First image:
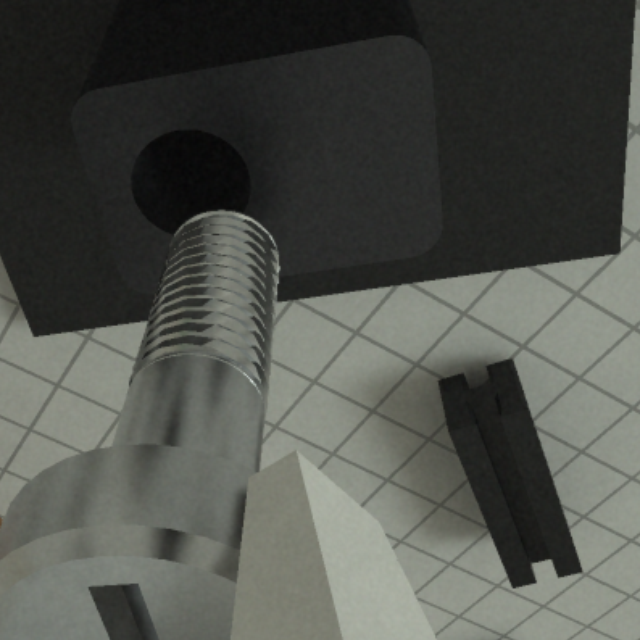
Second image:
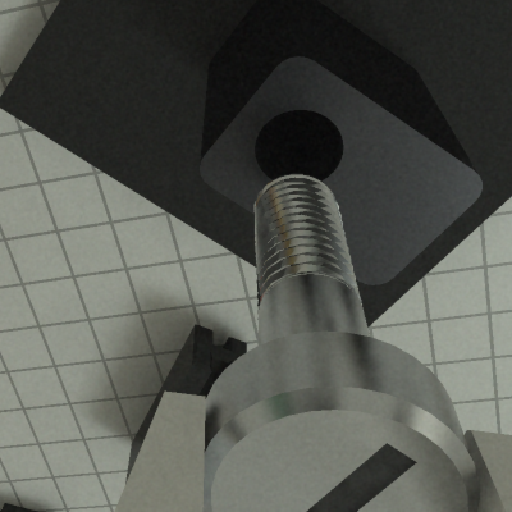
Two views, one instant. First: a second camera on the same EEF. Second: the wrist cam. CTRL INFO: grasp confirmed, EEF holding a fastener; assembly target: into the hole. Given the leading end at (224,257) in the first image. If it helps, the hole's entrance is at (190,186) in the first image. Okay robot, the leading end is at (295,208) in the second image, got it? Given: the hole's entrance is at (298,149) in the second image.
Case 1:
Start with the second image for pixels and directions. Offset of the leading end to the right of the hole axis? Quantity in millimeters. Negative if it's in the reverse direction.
-2.8
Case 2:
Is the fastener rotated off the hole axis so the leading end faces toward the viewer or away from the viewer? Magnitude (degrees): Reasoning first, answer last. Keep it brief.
If it were straight, the fastener would be seen about 32° from end-on
It's seen about 29° from end-on
Its tail end leans 32 - 29 = 3° toward the viewer, so its leading end points away from the viewer
Answer: 3 degrees away
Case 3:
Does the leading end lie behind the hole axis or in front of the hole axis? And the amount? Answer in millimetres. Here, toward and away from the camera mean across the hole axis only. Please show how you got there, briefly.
The second image: leading end at (295,208), hole at (298,149)
The first image: leading end at (224,257), hole at (190,186)
Let g be the gap along the axis, d the offset away from the second image's camera, and s the offset to the right in the second image
s ≈ -2.8 mm
In the second image it looks 13.9 mm out along the axis: 0.47 g + 0.88 d + 0.01 s = 13.9
In the first image it looks 7.7 mm across the axis (right is positive): 0.92 d + 0.39 s = 7.7
Solving: g = 11.7 mm, d = 9.6 mm
Answer: 9.6 mm behind
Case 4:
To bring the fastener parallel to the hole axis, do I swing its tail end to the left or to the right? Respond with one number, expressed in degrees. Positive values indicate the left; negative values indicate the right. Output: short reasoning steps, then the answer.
Leading end at (295,208)
50 mm back along its center line: (314,344)
If it were straight, that would be at (315,356)
The difference has a component of 0.3 px to the right
At about 5.7 px/mm, that's 0.3 / 5.7 = 0.1 mm
Its tail end leans asin(0.1 / 50) = 0° that way
Answer: 0
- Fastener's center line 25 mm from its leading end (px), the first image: (208,339)
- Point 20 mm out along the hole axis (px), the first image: (181,243)
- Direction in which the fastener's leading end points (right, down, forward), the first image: [0.08, -0.60, 0.80]
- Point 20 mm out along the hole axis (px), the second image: (305,190)
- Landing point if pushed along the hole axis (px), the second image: (292,184)
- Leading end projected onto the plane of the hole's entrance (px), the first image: (227,224)
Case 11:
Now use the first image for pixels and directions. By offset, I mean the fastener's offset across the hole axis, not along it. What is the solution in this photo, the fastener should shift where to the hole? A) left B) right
A
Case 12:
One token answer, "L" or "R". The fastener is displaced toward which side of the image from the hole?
R
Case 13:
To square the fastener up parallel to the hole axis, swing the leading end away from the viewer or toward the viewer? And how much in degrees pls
1 degree toward
